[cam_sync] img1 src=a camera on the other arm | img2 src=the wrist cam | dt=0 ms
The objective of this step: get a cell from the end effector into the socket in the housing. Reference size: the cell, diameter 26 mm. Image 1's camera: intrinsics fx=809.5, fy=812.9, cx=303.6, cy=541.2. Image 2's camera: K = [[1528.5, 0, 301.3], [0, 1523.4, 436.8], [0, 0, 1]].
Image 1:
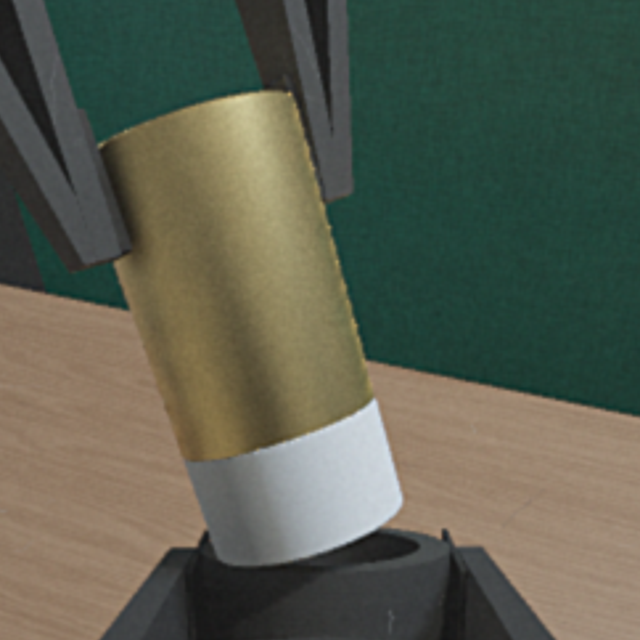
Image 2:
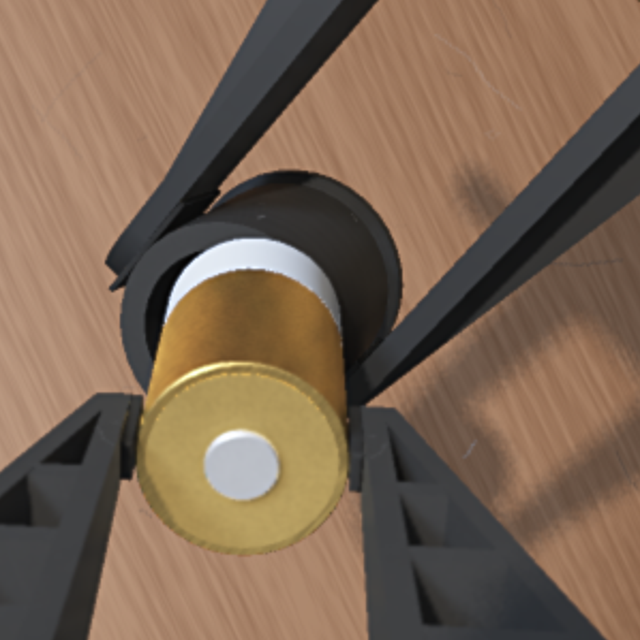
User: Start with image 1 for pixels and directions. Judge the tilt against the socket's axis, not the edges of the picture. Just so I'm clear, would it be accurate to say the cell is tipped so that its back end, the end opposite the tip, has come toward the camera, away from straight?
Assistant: Yes

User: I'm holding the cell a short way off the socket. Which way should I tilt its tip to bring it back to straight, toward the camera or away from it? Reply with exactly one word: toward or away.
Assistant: toward

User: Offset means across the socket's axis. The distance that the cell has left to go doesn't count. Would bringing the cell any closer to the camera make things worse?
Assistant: Yes

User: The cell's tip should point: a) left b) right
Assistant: a

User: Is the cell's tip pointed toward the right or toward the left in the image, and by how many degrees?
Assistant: Toward the right, 16°
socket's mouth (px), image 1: (325, 544)
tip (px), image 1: (309, 526)
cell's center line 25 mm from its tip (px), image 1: (252, 343)
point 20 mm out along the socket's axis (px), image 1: (324, 403)
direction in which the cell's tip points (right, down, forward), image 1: [0.29, 0.91, 0.30]
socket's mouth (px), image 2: (225, 334)
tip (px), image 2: (254, 320)
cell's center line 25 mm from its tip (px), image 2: (248, 384)
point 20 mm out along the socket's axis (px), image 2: (177, 372)
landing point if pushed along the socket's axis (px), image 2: (262, 313)
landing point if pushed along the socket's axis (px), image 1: (309, 554)
